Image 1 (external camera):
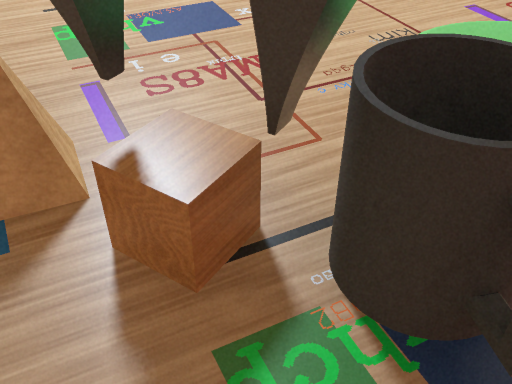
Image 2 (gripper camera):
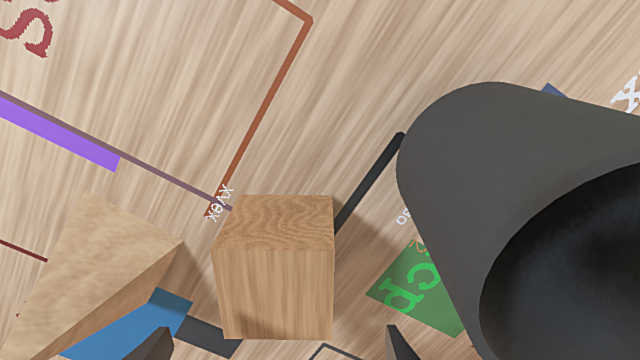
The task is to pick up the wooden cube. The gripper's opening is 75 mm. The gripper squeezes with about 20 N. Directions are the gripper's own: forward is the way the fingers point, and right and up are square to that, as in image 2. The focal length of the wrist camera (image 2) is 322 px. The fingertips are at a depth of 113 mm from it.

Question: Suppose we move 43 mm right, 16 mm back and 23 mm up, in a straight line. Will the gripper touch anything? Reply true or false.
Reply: true

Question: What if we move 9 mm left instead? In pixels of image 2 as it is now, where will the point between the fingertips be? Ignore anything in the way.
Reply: [252, 335]

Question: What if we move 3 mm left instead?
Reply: [268, 335]

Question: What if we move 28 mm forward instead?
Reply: [286, 280]

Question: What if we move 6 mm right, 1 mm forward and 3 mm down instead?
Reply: [297, 338]

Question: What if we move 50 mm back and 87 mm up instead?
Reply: [144, 131]
